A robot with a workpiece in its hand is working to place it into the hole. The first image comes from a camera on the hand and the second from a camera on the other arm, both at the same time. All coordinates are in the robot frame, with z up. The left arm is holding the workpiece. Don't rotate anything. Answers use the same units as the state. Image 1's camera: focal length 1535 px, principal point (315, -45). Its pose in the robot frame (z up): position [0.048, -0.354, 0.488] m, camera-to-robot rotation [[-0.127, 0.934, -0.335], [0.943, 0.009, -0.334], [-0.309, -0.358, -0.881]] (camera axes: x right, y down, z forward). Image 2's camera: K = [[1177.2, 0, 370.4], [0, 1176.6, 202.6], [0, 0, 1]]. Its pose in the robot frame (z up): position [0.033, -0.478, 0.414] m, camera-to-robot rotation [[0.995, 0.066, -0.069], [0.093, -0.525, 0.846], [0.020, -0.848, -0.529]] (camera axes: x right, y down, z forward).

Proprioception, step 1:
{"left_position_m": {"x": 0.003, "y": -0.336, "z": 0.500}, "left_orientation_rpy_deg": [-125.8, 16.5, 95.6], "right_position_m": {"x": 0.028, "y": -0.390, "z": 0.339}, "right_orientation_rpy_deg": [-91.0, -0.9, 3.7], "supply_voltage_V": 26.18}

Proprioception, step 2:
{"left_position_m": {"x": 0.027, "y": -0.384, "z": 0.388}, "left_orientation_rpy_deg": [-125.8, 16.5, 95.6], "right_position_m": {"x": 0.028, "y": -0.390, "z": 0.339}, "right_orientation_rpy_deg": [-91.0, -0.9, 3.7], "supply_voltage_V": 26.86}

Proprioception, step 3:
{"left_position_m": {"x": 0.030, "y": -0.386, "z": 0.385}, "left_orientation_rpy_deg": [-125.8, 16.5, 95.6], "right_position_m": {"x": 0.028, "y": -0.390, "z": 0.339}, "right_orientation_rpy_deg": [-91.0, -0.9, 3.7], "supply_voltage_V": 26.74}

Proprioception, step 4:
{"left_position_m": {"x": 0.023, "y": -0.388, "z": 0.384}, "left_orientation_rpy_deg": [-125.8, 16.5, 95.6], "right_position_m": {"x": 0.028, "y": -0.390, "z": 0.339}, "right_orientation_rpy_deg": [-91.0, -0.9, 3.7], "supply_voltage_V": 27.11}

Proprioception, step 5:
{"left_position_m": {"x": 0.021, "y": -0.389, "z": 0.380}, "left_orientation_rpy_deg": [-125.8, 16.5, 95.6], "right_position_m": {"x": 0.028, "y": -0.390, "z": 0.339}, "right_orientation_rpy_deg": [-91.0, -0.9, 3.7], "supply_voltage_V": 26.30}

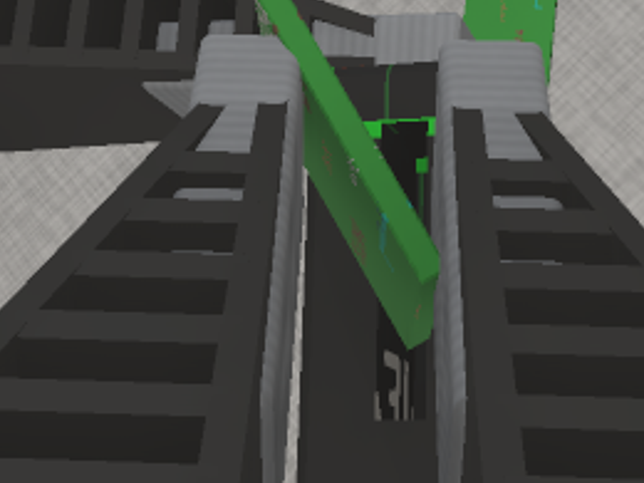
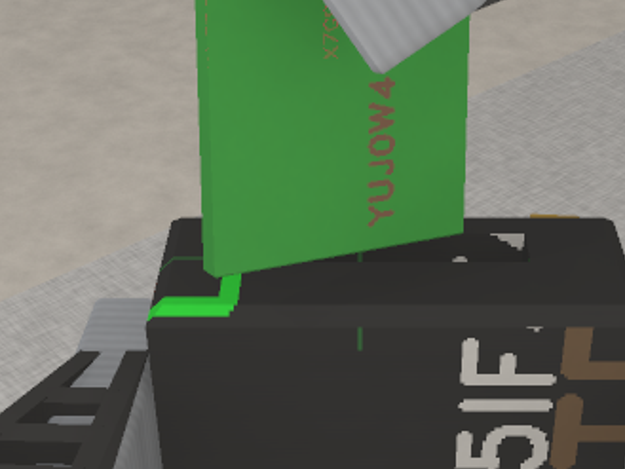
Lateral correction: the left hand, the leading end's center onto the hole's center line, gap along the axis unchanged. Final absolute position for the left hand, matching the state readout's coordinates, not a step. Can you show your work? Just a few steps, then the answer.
Now at {"x": 0.021, "y": -0.389, "z": 0.380}
Move by {"x": 0.003, "y": 0.005, "z": 0.000}
x: 0.021 + 0.003 = 0.024
y: -0.389 + 0.005 = -0.384
z: 0.380 + 0.000 = 0.380
=> {"x": 0.024, "y": -0.384, "z": 0.380}
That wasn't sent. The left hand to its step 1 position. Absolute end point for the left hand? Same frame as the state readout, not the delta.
{"x": 0.003, "y": -0.336, "z": 0.500}
